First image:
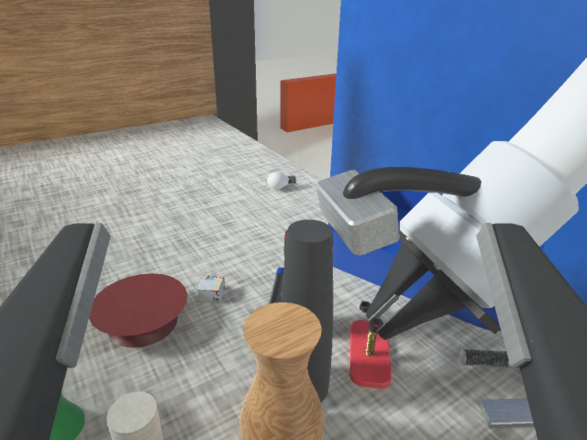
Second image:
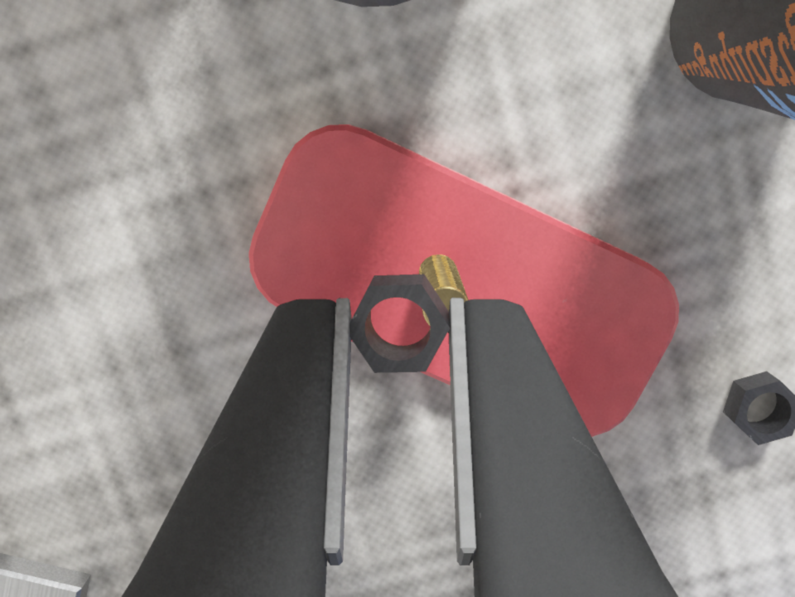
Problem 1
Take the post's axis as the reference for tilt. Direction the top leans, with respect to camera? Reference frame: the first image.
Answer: Toward the camera.
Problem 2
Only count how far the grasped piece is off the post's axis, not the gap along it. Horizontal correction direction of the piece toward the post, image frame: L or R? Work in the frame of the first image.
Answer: L
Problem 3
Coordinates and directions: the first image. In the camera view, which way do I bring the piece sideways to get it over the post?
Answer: To the left
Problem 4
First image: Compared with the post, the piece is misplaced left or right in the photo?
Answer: Right
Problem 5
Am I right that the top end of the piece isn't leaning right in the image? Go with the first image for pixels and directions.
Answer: No
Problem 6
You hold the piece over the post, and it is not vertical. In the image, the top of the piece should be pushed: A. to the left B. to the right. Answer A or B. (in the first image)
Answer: A
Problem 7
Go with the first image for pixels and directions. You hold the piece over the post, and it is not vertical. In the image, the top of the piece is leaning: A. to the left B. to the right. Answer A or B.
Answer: B
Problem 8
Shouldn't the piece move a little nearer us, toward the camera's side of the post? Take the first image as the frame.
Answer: No
